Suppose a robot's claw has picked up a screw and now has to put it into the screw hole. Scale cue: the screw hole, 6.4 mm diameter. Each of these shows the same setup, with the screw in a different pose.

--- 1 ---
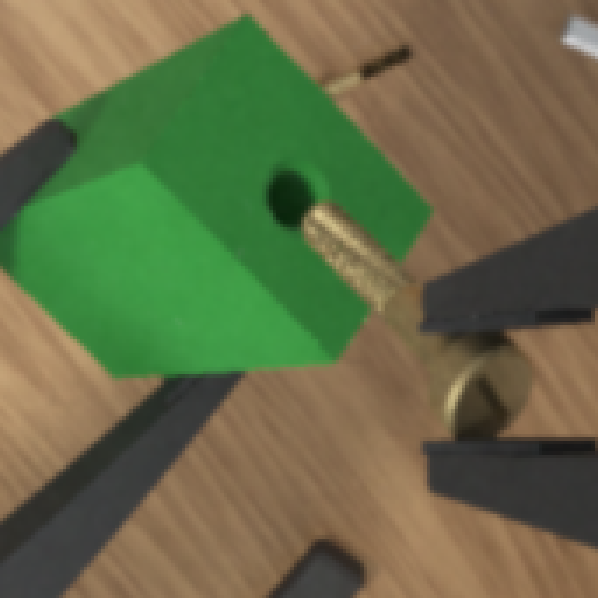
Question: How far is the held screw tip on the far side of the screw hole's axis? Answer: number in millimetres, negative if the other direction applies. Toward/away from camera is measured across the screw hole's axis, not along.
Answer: -3
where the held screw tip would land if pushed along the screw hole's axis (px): (279, 233)

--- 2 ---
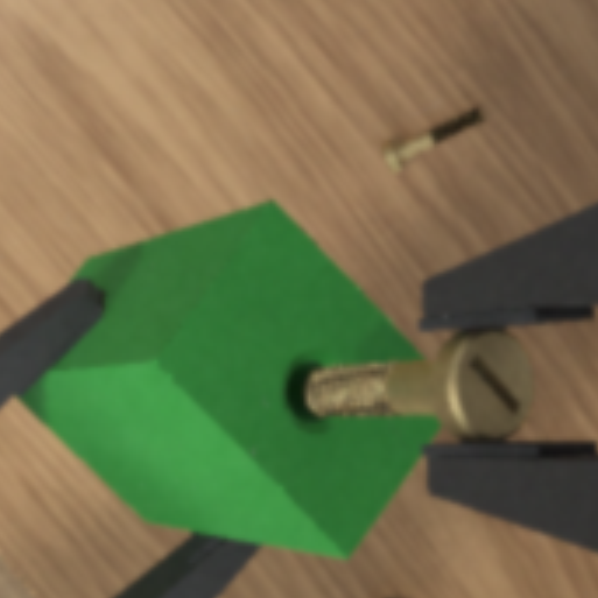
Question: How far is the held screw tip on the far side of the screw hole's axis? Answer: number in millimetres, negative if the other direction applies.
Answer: 0
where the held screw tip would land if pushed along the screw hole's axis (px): (316, 391)

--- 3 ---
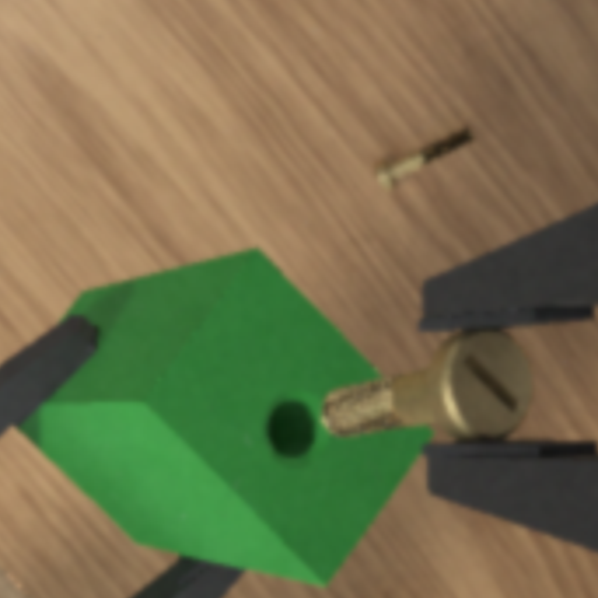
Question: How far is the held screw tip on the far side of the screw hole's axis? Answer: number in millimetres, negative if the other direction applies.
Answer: -1
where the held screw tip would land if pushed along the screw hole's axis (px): (292, 413)

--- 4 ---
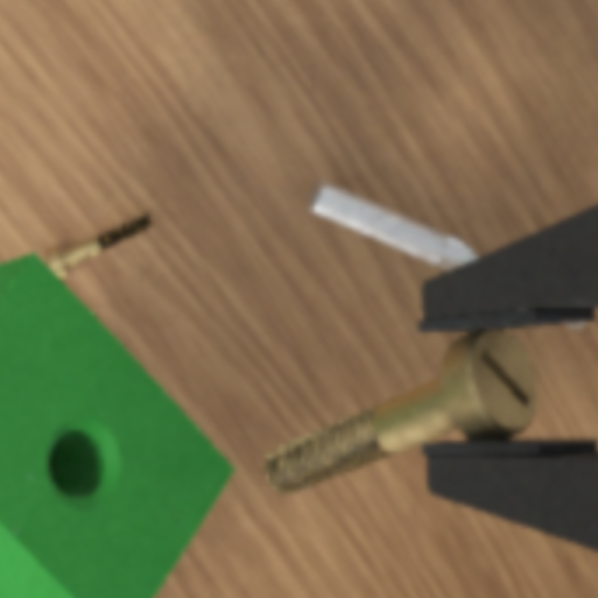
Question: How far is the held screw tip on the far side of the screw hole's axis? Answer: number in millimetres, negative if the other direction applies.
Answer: 24
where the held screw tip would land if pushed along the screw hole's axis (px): (278, 471)

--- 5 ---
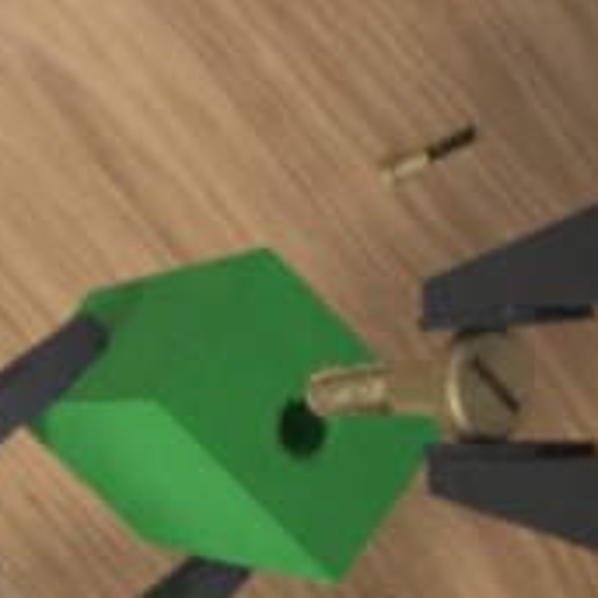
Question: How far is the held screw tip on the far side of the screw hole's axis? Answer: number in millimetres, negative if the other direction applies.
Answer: -4
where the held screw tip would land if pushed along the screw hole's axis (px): (280, 393)

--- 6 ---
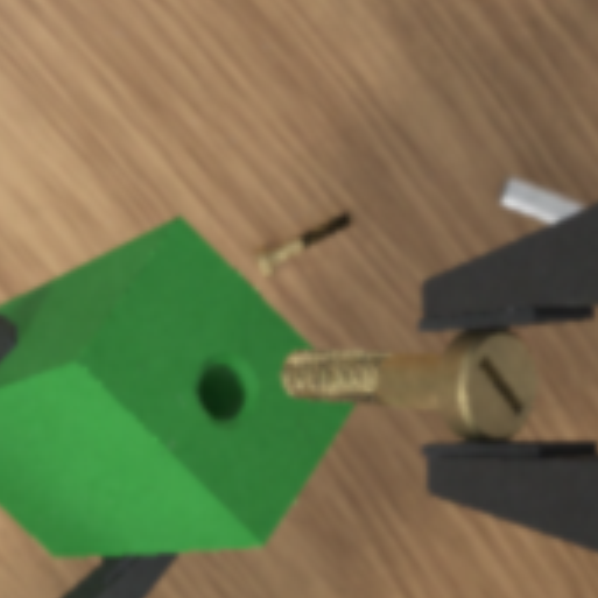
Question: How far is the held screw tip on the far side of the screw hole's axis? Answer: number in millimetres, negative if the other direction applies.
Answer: -1
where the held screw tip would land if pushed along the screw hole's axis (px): (223, 393)
